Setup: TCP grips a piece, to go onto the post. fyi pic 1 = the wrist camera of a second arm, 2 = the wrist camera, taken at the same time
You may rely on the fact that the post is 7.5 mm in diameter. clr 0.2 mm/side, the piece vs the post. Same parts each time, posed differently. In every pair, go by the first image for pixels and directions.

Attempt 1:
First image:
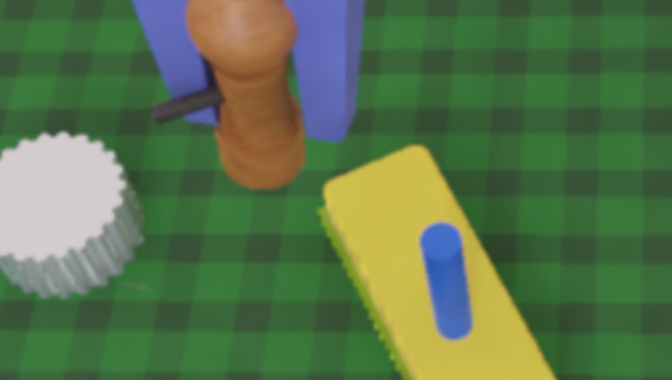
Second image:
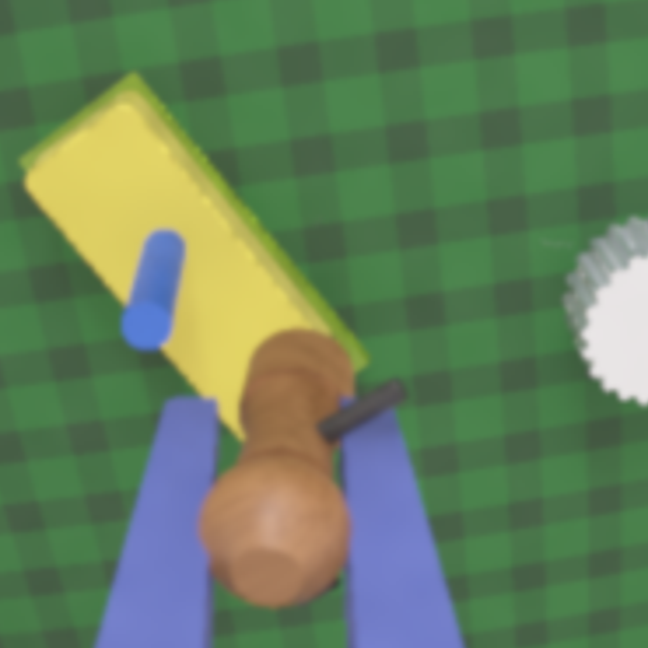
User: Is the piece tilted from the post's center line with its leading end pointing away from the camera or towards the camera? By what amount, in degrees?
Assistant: 1 degree towards

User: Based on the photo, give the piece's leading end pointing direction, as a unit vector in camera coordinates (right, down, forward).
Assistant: [-0.09, 0.44, 0.89]

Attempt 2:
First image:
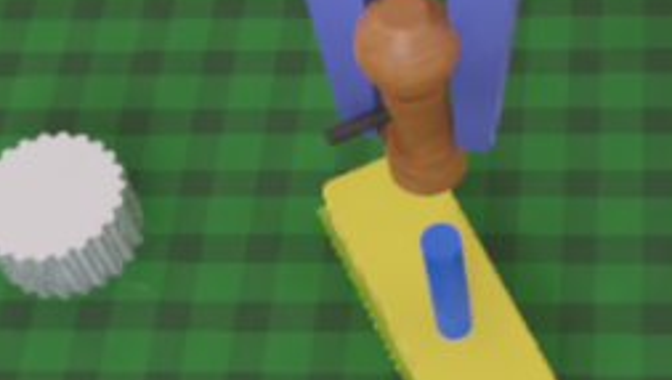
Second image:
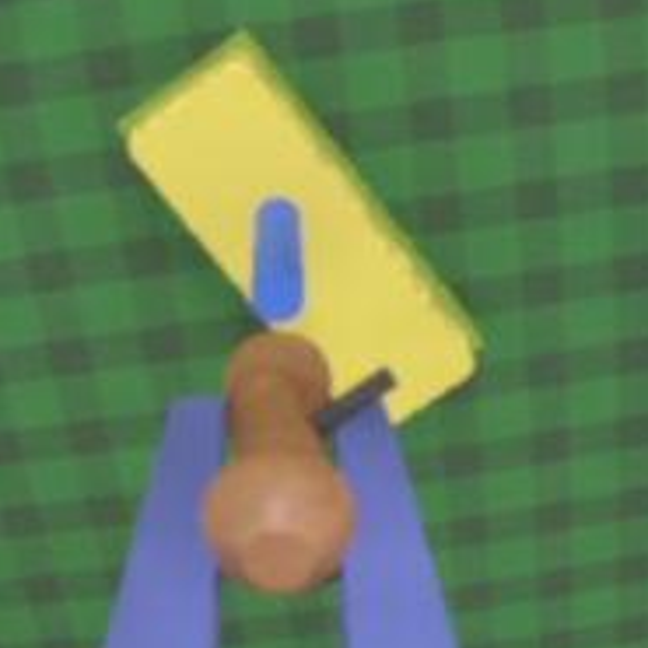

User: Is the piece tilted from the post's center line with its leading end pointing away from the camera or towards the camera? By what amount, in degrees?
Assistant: 0 degrees

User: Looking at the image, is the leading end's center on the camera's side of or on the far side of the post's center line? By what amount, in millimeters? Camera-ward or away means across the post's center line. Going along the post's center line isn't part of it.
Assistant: 0 mm

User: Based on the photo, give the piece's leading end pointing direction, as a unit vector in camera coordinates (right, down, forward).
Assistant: [0.02, 0.40, 0.91]

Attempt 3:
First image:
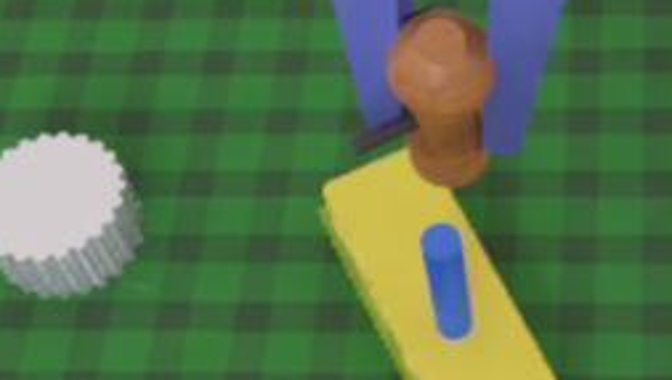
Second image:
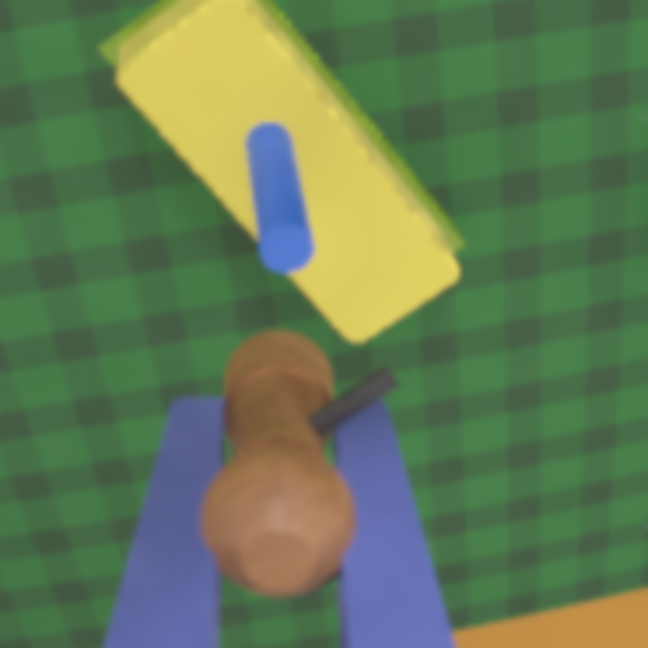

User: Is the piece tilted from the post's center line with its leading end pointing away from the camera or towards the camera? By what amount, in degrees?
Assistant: 12 degrees away

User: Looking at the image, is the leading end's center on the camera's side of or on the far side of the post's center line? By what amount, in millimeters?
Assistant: 1 mm to the camera's side

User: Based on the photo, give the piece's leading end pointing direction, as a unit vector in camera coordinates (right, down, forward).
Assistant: [-0.03, 0.22, 0.98]

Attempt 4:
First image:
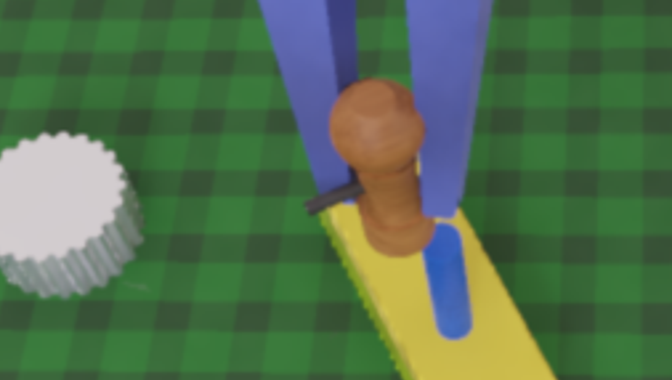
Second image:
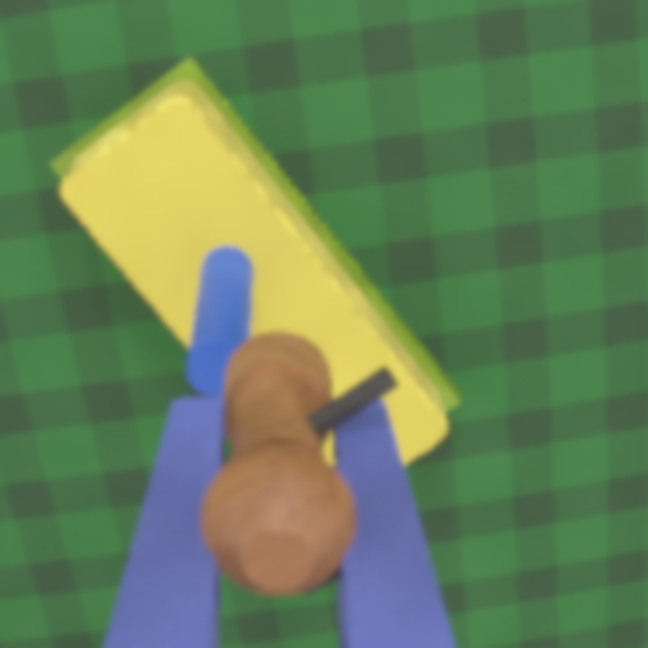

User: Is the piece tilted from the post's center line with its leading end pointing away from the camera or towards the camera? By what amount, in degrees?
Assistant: 0 degrees

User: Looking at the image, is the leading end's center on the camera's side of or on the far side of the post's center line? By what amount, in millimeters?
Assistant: 3 mm to the far side

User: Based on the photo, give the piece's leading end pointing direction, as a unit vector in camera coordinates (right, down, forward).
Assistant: [0.02, 0.40, 0.91]

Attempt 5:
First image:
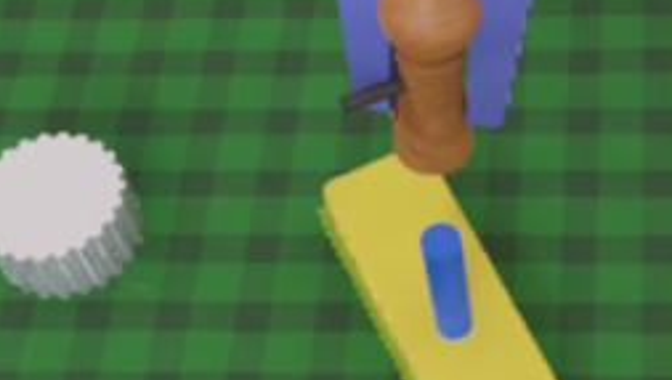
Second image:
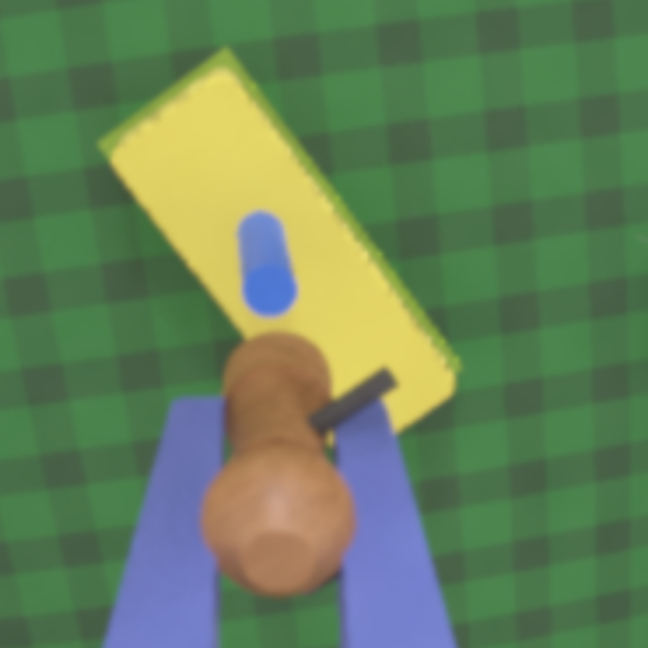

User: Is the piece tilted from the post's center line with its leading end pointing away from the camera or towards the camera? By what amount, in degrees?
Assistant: 5 degrees towards

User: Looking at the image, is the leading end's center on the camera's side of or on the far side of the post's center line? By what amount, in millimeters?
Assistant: 3 mm to the far side

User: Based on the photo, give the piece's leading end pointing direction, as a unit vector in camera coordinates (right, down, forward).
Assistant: [-0.05, 0.49, 0.87]
